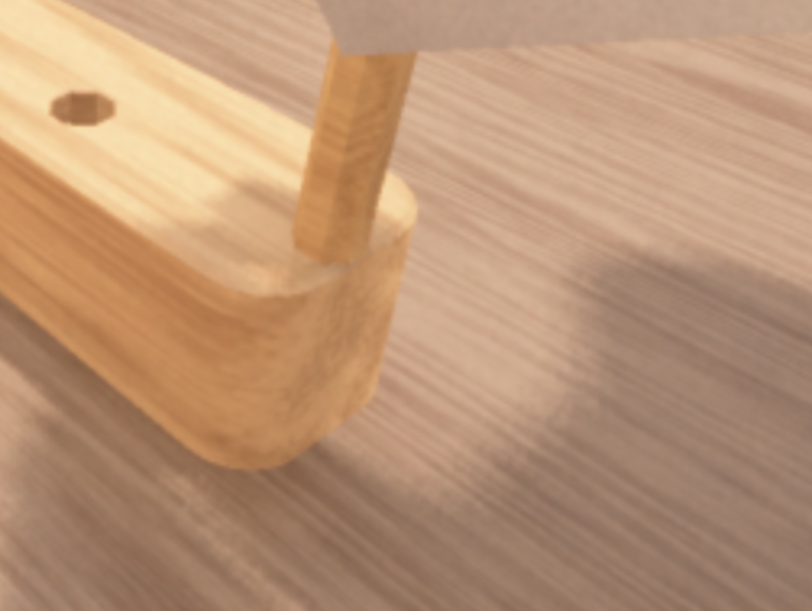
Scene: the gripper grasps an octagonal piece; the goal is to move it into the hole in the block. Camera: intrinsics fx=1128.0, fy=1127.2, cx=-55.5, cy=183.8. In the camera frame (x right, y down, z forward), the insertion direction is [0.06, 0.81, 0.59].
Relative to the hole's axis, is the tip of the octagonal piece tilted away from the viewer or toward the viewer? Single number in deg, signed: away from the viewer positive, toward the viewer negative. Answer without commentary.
-2.8
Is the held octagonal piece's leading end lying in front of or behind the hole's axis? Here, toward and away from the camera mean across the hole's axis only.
In front
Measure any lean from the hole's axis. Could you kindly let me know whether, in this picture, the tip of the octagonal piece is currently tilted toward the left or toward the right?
The tip is tilted toward the left.
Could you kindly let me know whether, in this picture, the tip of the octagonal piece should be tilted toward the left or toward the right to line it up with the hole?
The tip should be tilted toward the right.
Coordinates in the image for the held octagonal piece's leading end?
(327, 243)
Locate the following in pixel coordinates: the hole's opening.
(82, 106)
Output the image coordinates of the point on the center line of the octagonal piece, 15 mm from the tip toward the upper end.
(352, 138)
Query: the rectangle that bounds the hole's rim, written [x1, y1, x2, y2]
[49, 89, 115, 124]
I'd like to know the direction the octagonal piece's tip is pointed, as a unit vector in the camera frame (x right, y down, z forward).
[0.00, 0.83, 0.56]
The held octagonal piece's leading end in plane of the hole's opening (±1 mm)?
Yes
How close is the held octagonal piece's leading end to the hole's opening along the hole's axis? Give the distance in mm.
0 mm
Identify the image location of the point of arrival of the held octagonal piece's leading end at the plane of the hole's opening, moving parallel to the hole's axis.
(327, 245)
